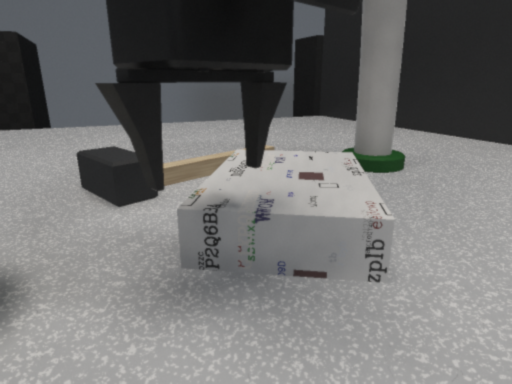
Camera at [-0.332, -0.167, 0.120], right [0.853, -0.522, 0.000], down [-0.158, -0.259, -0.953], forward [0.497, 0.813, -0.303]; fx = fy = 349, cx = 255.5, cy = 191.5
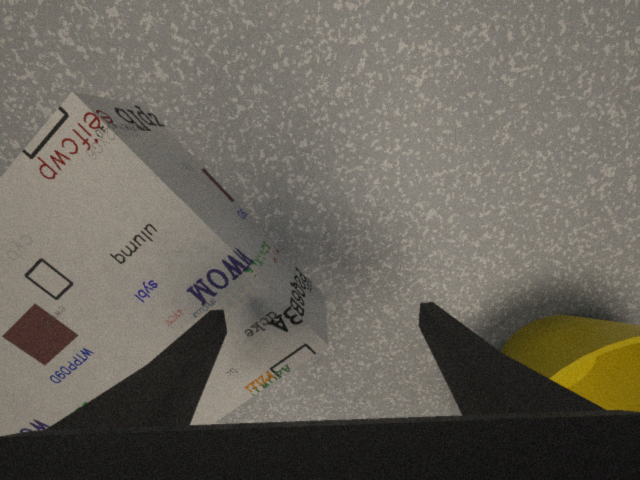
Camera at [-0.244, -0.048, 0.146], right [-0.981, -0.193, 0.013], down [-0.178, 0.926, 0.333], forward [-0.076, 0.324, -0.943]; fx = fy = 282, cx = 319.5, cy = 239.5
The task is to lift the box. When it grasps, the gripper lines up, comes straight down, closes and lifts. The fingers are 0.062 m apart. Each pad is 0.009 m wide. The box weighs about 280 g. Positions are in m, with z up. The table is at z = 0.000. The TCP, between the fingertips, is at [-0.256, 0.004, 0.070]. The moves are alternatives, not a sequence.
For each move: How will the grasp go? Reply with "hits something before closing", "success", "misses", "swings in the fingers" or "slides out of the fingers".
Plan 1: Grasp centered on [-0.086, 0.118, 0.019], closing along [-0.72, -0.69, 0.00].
hits something before closing
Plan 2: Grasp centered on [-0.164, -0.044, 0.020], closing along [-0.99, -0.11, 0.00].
slides out of the fingers
